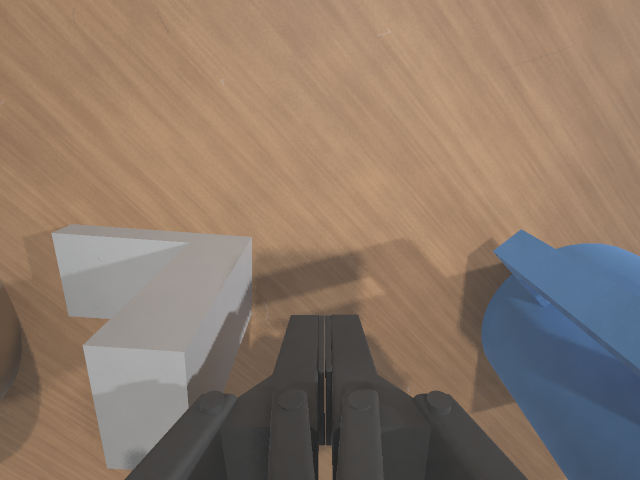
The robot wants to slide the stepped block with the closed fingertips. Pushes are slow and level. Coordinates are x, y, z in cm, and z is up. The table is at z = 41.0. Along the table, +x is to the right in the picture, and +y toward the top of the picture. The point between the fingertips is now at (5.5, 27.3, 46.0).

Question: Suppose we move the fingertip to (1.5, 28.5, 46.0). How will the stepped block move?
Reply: It slides, and turns counterclockwise by about 5° (seen from above).

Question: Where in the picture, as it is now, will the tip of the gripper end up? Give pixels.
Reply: (187, 312)

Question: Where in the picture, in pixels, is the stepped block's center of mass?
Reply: (177, 308)

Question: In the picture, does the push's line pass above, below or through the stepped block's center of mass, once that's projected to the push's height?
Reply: Above it
